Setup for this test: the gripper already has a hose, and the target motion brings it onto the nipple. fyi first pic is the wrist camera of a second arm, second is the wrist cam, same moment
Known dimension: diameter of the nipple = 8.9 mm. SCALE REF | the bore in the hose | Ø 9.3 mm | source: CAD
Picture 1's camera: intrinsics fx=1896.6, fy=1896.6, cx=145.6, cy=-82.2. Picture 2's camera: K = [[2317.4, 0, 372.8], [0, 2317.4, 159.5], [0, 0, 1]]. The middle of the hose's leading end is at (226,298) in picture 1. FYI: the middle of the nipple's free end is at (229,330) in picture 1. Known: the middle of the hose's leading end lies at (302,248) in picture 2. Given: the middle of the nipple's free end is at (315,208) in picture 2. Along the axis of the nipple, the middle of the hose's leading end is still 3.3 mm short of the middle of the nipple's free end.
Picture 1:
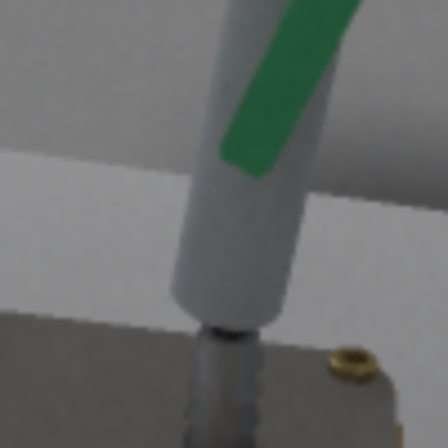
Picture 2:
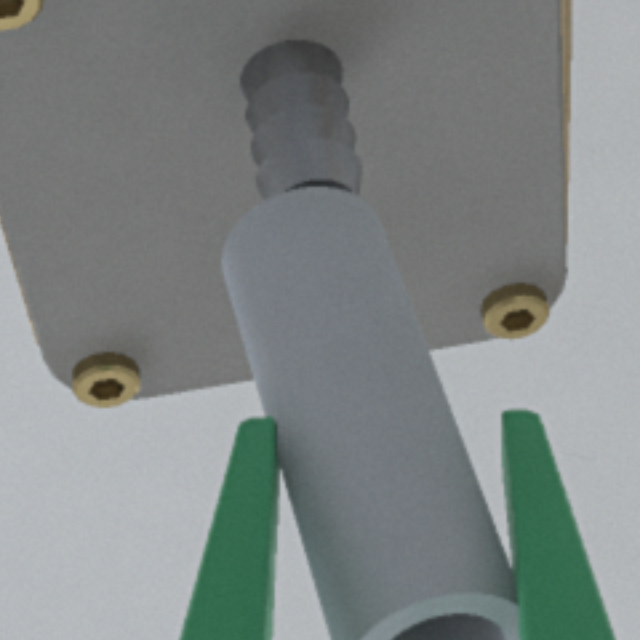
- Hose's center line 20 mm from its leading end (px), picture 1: (257,151)
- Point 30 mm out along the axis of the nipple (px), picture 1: (250,91)
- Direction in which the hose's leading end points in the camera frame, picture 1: [-0.16, 0.91, 0.38]
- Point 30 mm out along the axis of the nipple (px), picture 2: (370,512)
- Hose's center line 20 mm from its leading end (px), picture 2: (360,423)
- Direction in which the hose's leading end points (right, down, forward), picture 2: [-0.24, -0.63, 0.74]
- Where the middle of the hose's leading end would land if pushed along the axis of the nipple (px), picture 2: (296,218)
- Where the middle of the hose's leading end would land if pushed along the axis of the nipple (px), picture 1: (224,323)
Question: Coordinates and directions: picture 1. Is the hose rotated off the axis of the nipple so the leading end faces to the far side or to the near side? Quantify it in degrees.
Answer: Far side, 6.2°
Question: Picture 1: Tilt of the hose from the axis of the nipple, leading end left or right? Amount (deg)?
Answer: Left, 5.9°
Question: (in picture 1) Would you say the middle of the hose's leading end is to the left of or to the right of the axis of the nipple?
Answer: Left
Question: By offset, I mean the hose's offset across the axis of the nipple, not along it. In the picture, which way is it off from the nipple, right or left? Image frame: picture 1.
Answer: left
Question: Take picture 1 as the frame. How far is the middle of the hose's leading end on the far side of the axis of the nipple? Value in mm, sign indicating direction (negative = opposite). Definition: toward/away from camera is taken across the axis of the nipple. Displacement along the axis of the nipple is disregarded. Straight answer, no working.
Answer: 1.6
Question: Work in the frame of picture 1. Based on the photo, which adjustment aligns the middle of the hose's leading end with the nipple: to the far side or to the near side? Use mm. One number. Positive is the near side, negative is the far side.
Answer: 1.6
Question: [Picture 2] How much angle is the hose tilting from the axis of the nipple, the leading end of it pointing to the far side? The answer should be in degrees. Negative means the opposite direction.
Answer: 6.1
